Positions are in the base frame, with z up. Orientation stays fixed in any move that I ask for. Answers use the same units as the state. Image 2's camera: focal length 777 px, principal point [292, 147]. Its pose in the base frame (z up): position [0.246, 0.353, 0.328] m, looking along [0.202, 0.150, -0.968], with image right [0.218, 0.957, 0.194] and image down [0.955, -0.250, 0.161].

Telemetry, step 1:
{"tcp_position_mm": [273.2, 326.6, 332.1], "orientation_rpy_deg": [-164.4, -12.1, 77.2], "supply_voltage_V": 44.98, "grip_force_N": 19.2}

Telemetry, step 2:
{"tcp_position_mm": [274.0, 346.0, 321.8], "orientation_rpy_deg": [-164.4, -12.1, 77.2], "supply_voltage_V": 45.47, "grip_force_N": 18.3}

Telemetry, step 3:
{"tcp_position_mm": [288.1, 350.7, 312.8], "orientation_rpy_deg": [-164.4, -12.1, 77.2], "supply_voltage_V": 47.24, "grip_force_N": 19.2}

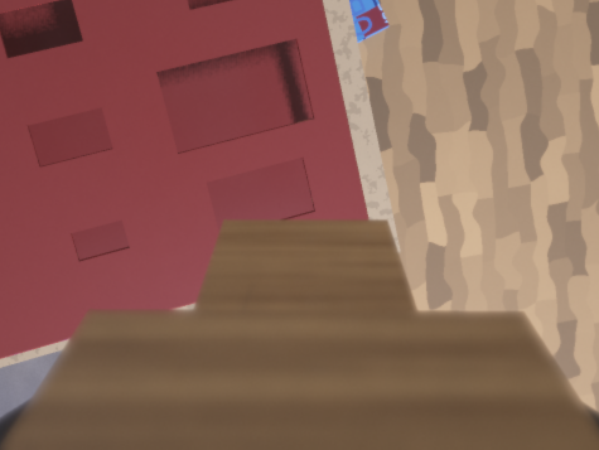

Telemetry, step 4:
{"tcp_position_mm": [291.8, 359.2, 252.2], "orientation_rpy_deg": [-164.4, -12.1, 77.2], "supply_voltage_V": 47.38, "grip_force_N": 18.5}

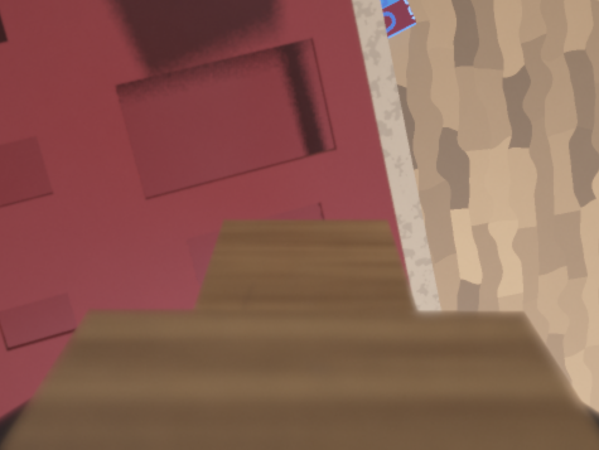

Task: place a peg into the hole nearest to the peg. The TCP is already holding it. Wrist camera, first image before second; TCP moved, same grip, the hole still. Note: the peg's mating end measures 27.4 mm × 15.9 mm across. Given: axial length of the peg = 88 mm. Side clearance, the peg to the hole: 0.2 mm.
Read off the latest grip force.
18.5 N
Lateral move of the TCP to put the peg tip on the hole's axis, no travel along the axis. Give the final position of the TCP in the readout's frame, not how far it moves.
[297.5, 354.4, 252.2]
